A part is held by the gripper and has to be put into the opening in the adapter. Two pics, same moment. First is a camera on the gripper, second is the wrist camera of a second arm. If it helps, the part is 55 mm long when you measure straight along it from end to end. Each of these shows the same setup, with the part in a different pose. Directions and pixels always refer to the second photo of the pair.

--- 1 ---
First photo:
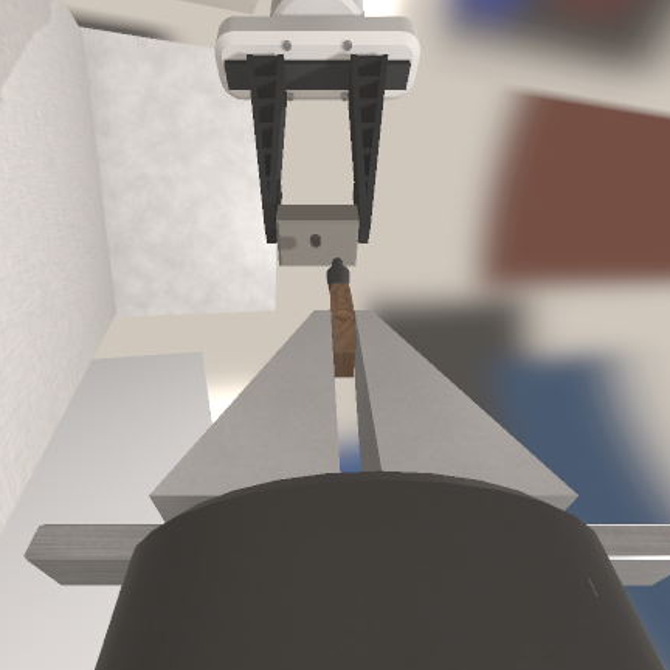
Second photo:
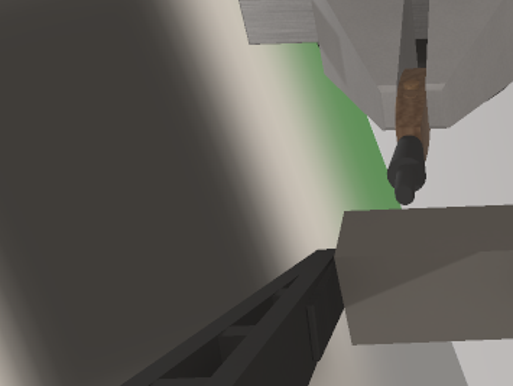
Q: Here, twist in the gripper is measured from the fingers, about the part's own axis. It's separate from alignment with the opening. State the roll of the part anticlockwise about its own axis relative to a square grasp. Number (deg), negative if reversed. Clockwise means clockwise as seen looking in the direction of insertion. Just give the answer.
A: 0

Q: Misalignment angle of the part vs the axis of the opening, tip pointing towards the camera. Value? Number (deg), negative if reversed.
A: 0

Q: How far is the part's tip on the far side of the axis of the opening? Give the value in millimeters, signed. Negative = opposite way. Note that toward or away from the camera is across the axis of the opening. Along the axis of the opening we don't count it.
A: 1
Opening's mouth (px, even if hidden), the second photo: (441, 241)

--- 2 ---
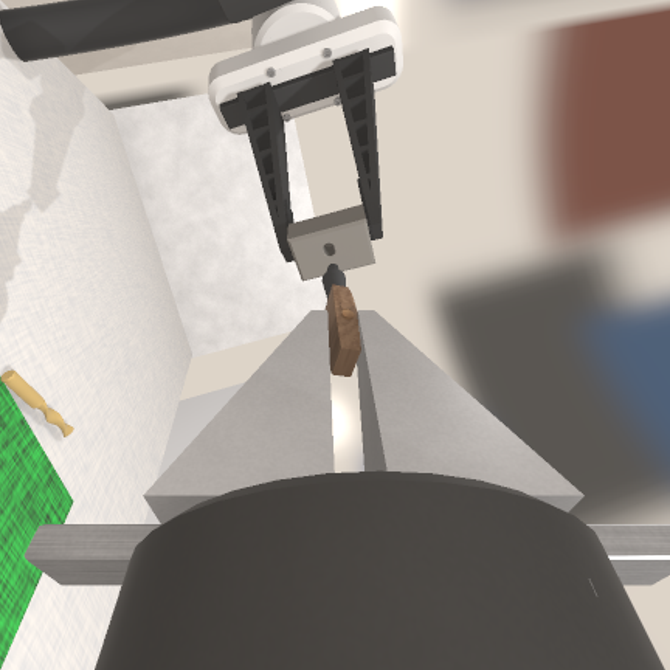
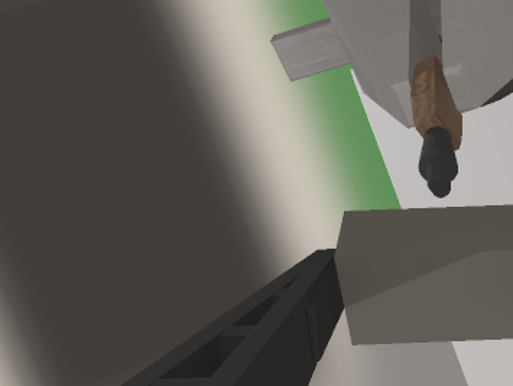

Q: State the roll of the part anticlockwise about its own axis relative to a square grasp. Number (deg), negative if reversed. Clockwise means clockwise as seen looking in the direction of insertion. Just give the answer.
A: -13

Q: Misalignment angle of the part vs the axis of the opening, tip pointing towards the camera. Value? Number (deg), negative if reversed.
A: -2

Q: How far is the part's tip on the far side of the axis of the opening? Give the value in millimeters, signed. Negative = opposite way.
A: -1
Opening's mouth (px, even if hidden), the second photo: (441, 241)

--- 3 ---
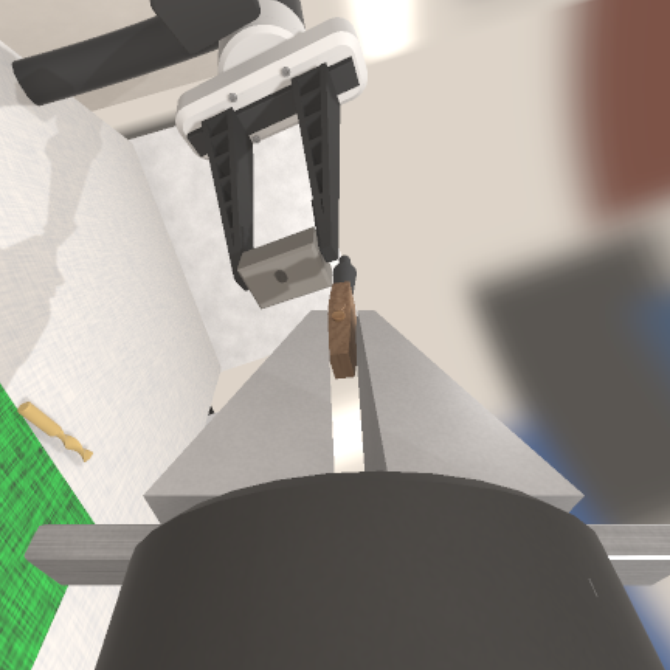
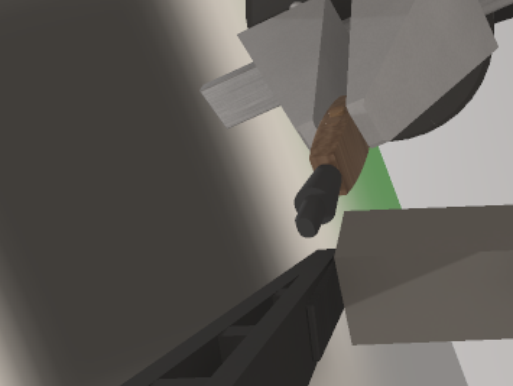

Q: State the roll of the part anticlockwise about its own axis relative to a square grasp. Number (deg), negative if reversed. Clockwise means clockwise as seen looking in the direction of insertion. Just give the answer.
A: 13

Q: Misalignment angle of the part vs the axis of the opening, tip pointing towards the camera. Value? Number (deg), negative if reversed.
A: 1
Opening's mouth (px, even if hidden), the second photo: (441, 241)

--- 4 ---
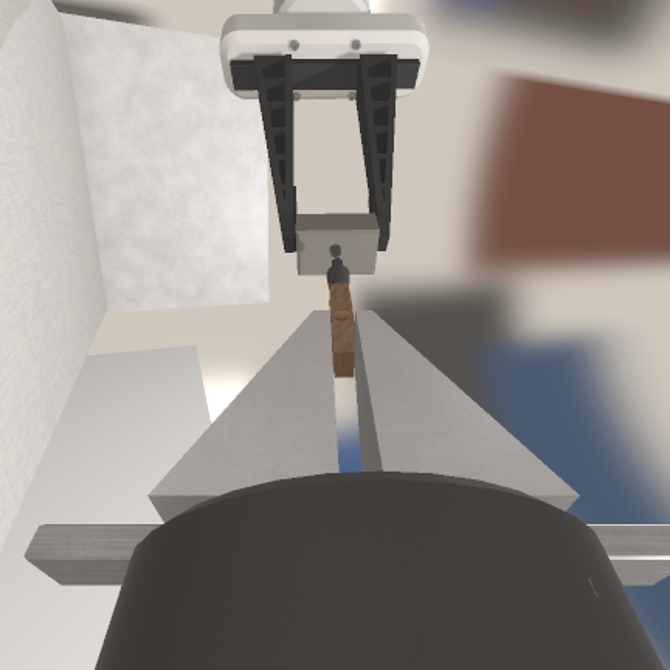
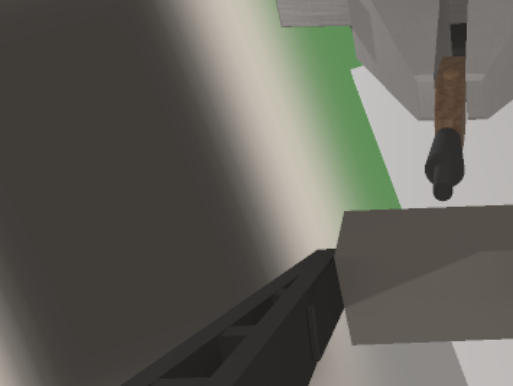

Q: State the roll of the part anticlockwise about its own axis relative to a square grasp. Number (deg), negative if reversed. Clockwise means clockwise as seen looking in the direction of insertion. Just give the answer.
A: 4

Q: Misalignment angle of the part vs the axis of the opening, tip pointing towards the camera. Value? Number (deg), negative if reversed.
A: -2

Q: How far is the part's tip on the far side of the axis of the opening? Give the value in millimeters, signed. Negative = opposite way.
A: -3
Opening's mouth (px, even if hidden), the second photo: (441, 241)

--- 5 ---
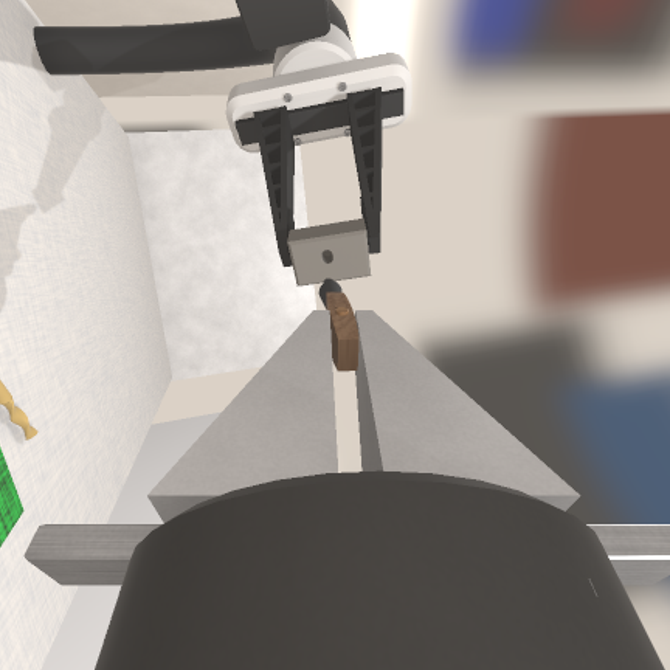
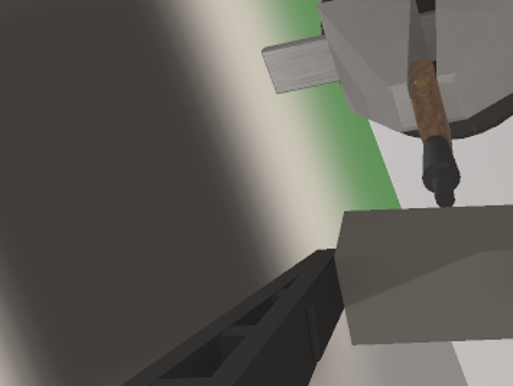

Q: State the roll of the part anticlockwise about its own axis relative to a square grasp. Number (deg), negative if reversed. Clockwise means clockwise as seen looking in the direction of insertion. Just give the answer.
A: 0

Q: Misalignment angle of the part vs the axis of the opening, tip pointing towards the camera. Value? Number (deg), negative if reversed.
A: -4

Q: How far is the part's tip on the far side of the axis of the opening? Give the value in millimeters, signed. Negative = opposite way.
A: 3
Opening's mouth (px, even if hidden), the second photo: (441, 241)
